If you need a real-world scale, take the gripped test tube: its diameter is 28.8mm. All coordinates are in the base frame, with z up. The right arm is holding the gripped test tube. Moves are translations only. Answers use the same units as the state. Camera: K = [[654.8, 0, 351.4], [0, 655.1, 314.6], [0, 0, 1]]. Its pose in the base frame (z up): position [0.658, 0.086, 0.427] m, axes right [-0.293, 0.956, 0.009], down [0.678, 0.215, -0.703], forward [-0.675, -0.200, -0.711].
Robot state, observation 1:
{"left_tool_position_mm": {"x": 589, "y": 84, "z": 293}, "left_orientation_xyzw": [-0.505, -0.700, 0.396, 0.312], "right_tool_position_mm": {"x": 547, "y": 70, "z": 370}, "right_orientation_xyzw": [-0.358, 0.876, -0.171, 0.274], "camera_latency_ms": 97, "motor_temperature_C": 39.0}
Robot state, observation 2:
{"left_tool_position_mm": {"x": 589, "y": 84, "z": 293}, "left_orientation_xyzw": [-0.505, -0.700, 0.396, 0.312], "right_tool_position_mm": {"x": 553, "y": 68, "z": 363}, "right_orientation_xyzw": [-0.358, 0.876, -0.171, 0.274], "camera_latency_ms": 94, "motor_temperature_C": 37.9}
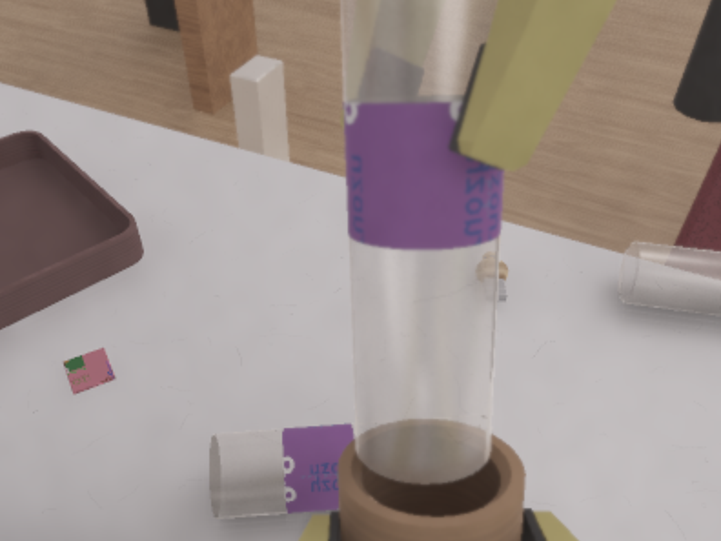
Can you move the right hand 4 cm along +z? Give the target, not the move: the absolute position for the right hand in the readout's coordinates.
{"x": 553, "y": 68, "z": 403}
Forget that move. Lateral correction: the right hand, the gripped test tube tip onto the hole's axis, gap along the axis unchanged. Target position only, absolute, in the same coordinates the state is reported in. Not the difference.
{"x": 556, "y": 70, "z": 365}
